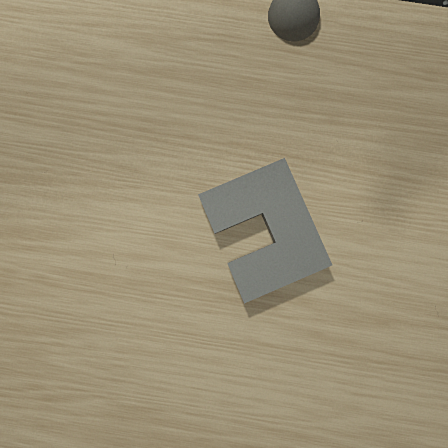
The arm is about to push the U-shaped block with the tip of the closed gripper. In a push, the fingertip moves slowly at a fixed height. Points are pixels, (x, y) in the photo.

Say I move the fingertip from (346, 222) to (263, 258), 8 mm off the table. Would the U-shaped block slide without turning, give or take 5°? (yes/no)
no
